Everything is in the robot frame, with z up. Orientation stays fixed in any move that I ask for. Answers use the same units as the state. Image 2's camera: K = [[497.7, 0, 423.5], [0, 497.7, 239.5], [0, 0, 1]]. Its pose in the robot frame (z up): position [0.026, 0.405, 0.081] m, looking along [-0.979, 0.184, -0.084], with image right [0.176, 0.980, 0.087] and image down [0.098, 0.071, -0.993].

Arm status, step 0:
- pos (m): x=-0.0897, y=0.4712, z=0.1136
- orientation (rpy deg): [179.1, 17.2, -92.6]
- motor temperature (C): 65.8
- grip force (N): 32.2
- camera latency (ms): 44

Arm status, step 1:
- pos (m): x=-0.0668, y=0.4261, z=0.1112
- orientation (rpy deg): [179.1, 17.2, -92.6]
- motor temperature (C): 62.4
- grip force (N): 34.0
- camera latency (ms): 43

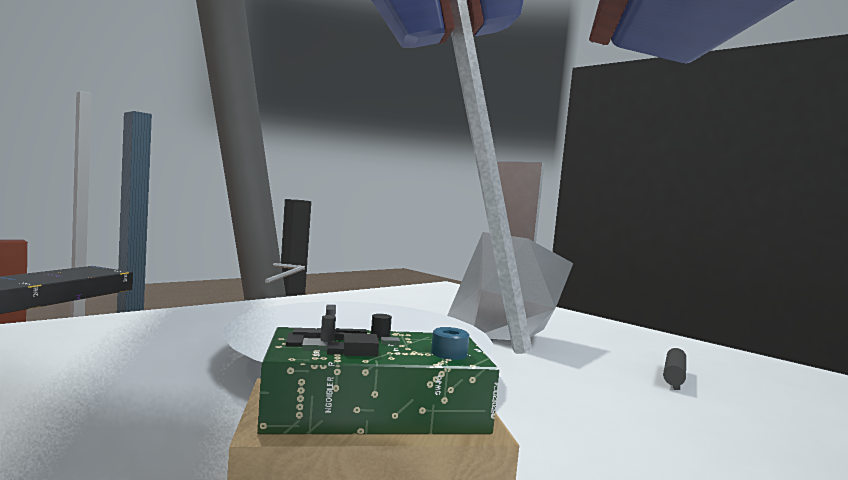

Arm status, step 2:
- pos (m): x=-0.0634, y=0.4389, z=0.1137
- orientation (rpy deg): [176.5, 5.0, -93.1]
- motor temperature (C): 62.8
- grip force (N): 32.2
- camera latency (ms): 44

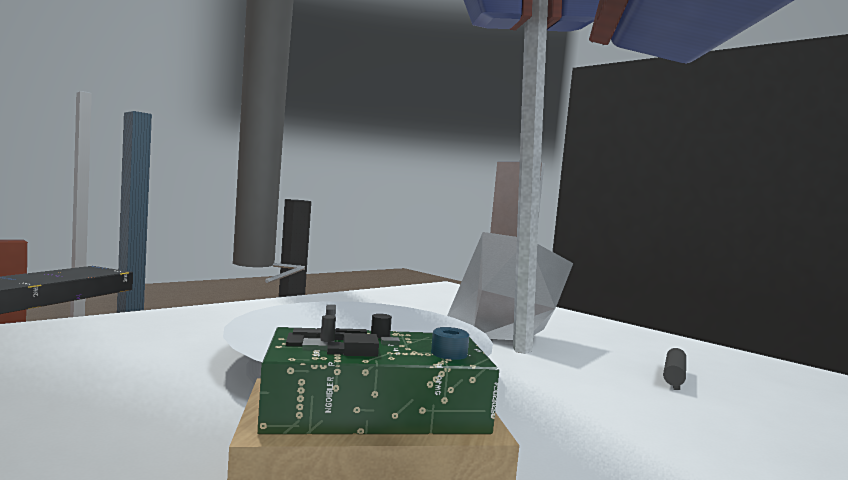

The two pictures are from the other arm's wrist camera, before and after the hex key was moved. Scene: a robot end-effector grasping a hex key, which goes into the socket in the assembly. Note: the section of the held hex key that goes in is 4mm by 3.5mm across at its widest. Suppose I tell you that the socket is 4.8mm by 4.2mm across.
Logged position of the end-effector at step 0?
x=-0.0897, y=0.4712, z=0.1136

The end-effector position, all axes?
x=-0.0634, y=0.4389, z=0.1137
